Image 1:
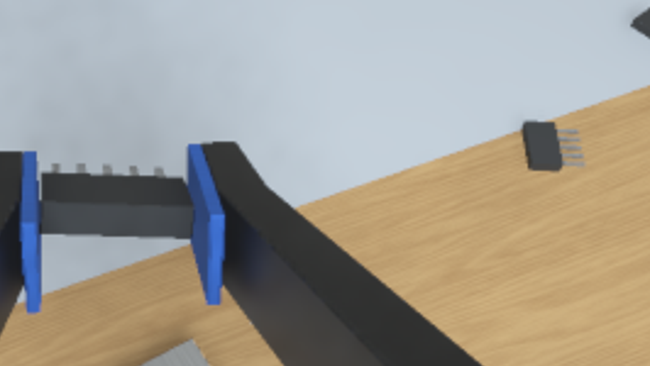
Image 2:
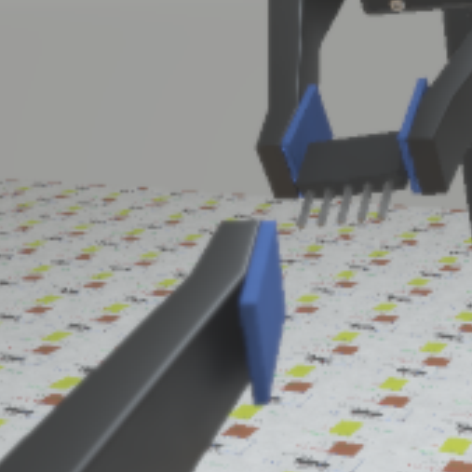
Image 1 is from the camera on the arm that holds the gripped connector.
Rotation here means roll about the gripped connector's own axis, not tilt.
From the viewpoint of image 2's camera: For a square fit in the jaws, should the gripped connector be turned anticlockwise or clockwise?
clockwise
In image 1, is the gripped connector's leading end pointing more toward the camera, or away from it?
away
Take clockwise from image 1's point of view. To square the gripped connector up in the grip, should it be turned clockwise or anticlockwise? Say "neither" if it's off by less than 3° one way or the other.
anticlockwise
